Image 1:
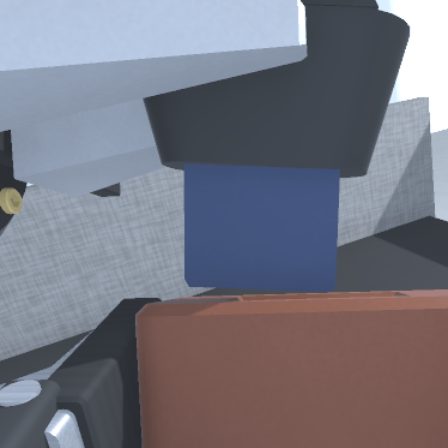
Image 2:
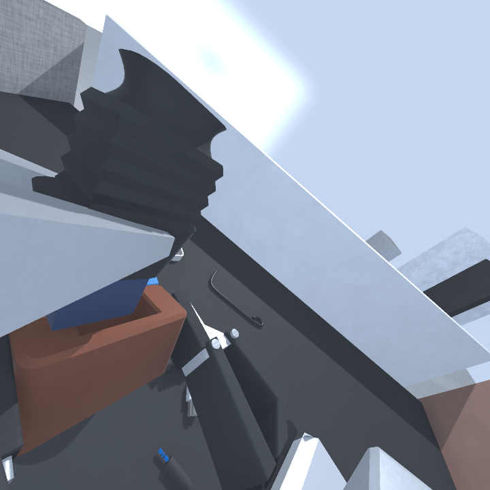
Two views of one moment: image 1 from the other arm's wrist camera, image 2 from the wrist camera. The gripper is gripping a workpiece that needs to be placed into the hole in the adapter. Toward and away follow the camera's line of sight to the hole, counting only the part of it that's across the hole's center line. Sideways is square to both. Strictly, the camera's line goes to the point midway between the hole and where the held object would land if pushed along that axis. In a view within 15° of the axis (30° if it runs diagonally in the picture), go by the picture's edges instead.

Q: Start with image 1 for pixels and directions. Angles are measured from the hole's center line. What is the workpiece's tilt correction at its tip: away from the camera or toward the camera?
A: The tip needs 6° toward the camera.

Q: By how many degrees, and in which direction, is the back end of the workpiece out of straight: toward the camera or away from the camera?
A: 6°, toward the camera

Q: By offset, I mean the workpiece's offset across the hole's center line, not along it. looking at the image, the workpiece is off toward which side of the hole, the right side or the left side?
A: the left side

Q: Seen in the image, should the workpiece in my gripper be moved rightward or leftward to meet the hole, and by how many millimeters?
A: Rightward, 8.8 mm

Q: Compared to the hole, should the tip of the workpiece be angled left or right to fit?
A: Right.
